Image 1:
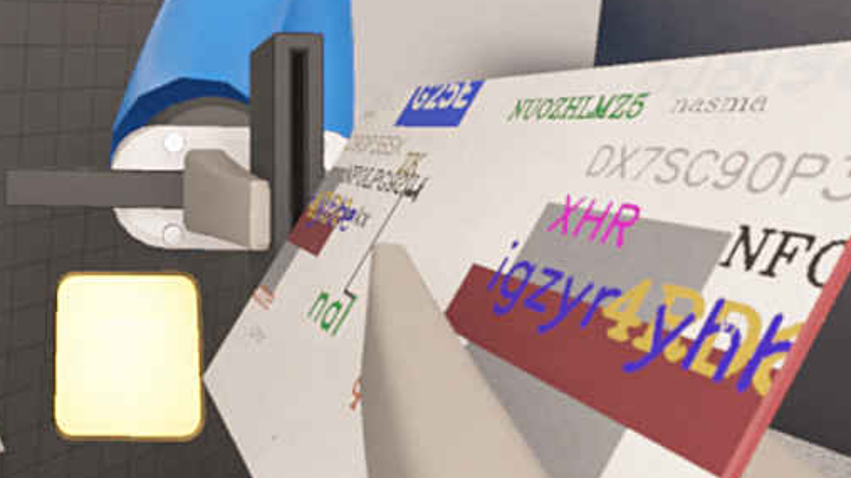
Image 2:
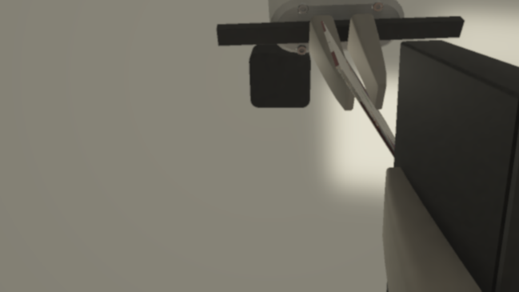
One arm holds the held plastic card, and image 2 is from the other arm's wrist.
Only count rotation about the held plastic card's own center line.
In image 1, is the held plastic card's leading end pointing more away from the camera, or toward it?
Away

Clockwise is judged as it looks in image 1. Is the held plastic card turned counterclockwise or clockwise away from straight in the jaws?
Clockwise
